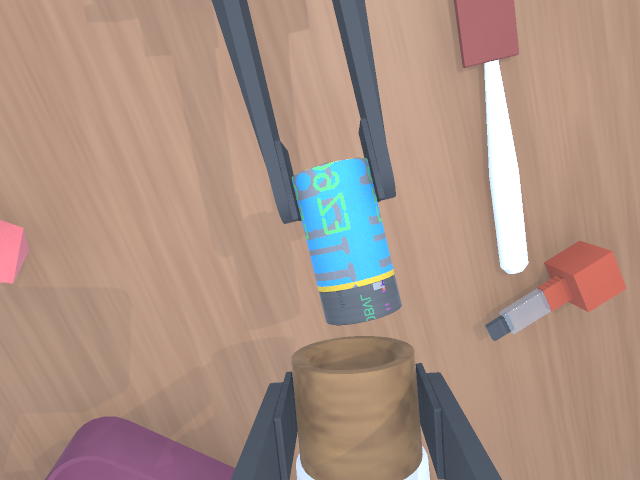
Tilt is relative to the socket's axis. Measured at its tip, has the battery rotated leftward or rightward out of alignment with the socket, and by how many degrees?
Rightward, 9°

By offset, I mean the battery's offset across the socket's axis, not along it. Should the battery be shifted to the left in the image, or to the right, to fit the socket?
It should be shifted to the left.

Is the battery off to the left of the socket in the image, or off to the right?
It's off to the right.

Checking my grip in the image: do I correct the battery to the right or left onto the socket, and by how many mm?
Left, 5 mm

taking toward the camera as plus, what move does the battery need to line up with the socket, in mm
+10 mm

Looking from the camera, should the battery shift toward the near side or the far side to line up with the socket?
Near side

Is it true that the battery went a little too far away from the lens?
Yes
